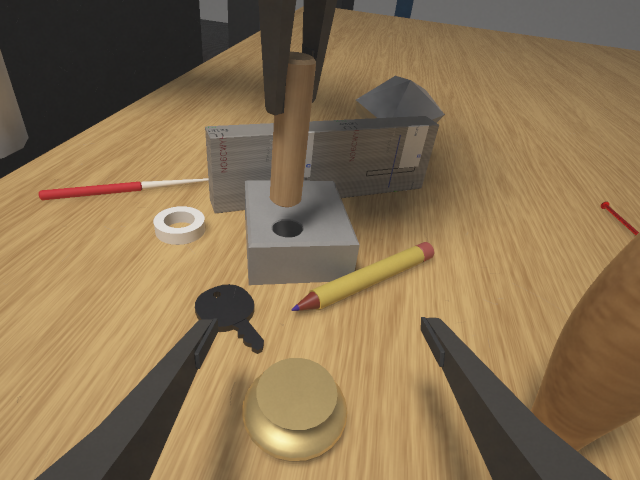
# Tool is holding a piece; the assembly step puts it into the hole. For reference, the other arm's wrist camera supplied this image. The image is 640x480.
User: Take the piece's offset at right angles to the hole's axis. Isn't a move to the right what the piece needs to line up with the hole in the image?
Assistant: Yes
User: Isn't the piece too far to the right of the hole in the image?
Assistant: No
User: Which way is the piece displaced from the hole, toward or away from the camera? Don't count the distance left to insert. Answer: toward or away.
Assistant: toward
